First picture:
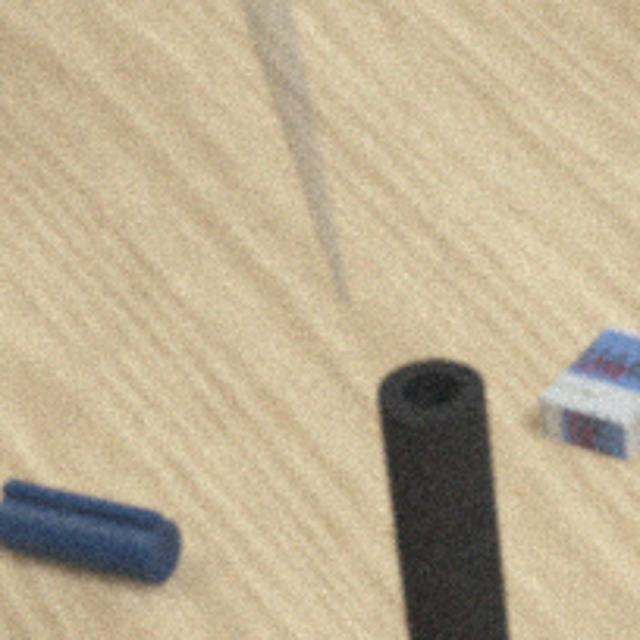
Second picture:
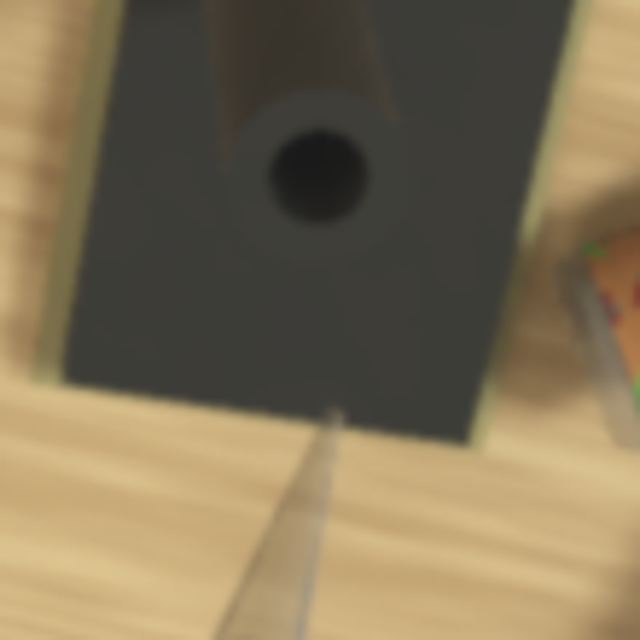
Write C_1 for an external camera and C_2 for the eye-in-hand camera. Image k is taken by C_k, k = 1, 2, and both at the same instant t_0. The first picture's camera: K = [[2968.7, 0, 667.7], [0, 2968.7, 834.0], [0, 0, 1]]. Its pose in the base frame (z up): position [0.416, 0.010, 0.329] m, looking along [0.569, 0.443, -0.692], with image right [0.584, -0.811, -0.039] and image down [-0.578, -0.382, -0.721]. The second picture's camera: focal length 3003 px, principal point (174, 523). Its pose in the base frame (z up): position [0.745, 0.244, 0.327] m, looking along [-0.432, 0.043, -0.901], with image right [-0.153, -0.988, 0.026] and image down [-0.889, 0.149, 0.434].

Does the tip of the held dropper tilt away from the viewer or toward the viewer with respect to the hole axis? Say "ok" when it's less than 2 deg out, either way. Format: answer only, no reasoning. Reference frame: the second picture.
Away
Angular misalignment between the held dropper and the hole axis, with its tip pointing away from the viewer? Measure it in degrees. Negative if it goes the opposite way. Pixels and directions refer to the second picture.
3
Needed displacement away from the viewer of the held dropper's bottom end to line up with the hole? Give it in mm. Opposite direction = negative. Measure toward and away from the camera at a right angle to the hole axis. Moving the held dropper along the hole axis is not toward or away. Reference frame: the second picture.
-12.1
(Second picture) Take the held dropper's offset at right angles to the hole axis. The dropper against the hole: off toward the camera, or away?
away
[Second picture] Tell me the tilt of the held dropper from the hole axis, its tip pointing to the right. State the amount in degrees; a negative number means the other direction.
11
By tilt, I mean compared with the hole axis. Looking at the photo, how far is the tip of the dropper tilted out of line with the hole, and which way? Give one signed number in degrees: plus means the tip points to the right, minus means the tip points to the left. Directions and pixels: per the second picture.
11°
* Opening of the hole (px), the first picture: (430, 389)
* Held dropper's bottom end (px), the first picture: (345, 301)
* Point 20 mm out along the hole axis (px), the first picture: (416, 264)
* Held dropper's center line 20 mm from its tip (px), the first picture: (307, 157)
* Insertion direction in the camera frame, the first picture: [0.04, 0.72, 0.69]
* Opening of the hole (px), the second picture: (318, 177)
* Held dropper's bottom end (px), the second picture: (334, 415)
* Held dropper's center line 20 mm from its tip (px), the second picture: (298, 525)
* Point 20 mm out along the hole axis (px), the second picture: (337, 264)
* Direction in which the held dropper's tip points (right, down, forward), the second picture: [0.18, -0.42, 0.89]
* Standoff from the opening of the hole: 20.5 mm
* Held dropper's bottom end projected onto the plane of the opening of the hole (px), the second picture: (316, 317)
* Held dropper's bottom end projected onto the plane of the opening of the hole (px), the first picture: (362, 430)
